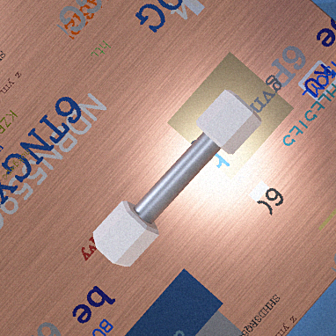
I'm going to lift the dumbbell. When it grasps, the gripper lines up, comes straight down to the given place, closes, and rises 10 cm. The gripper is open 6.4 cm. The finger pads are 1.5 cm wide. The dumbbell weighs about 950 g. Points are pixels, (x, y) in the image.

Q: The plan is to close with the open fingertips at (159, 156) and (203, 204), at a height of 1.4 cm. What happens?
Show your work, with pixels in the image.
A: Way in: clear.
The fingers overlap it by 1.9 cm from their tips.
Width at the pads: 2.4 cm
Once gripped, the pads press on it head-on.
Weight: about 950 g
Center of mass: (177, 177), 0.1 cm horizontally from the middle of where it's gripped
The pads can hold that.
Answer: It's held firmly, and lifts cleanly.
